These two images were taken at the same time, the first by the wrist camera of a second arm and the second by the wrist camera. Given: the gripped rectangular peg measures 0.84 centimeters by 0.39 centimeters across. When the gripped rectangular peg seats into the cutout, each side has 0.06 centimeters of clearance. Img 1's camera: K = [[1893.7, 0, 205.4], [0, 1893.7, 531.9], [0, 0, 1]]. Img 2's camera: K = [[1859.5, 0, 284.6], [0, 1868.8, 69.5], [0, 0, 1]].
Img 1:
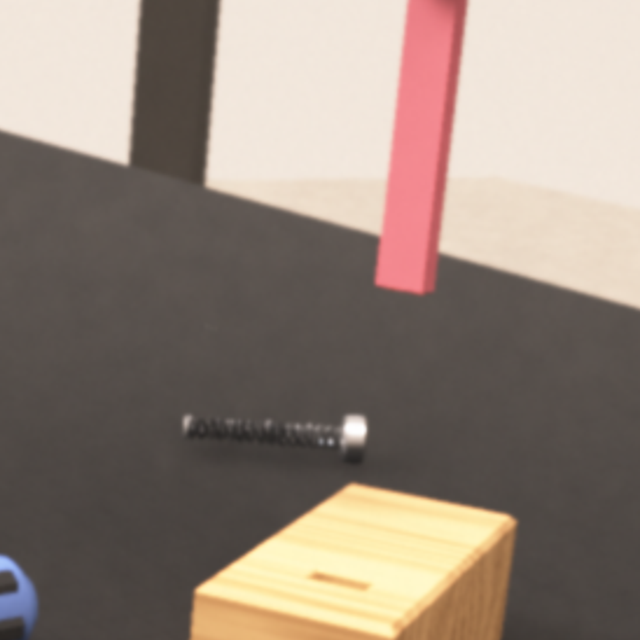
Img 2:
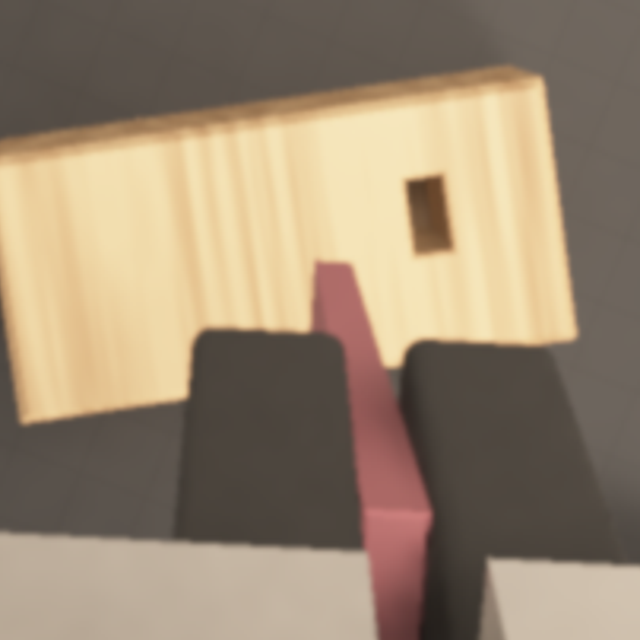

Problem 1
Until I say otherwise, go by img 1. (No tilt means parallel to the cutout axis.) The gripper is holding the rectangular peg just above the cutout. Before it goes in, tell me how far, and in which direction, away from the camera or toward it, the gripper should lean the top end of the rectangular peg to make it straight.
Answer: 2 degrees, toward the camera
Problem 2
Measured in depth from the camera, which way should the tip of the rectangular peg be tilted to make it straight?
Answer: Away from the camera
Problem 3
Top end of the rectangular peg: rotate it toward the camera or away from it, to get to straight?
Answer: Toward
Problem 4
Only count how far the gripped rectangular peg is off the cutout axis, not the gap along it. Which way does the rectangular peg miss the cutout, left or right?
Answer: right
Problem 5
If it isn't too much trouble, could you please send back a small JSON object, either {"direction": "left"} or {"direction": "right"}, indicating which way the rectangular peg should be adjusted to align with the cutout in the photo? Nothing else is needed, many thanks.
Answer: {"direction": "left"}
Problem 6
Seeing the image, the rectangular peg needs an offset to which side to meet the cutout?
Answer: The left
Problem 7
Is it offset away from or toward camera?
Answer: Away
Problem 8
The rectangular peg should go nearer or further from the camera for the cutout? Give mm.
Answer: Nearer, 14.9 mm.
